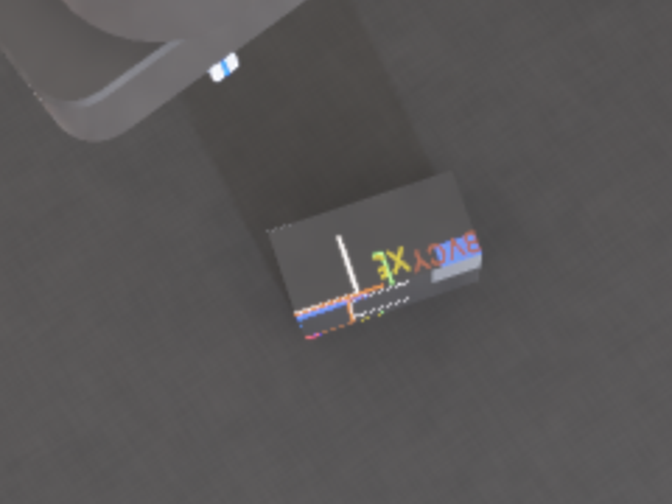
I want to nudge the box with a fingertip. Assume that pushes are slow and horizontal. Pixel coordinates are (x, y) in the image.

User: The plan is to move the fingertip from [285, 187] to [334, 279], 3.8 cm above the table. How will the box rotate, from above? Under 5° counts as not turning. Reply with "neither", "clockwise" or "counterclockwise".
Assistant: counterclockwise
